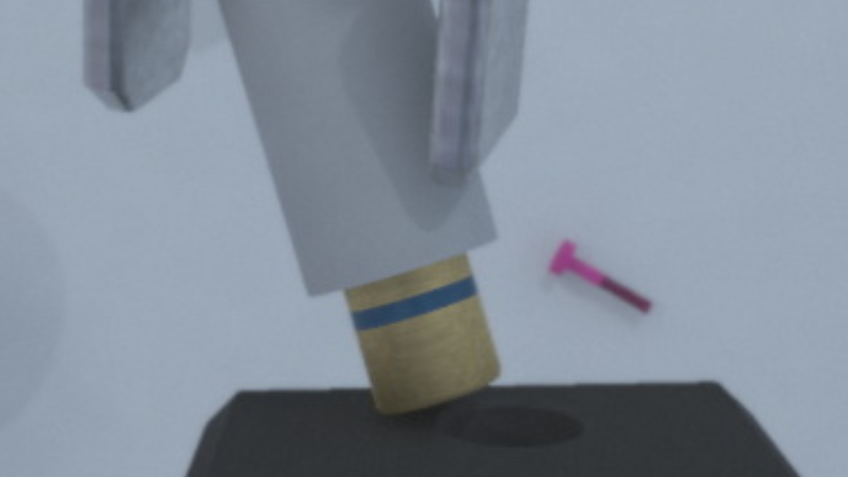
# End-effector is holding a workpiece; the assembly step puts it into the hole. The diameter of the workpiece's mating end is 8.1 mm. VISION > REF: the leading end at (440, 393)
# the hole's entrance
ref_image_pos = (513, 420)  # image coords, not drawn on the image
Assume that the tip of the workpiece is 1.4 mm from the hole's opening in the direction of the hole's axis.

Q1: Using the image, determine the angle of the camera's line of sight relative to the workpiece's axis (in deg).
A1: 83 degrees
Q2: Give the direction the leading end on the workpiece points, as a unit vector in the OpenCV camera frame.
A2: [0.29, 0.94, -0.16]
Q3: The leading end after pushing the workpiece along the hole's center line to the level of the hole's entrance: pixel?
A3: (441, 415)
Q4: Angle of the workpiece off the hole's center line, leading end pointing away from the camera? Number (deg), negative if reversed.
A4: -8
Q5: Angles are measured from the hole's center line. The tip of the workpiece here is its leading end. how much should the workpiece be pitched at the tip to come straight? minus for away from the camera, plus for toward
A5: -8°
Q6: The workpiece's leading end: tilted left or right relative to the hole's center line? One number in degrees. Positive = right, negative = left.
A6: 16
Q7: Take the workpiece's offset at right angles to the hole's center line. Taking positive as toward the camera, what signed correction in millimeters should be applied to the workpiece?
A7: +1 mm
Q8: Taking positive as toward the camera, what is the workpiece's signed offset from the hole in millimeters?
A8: -1 mm
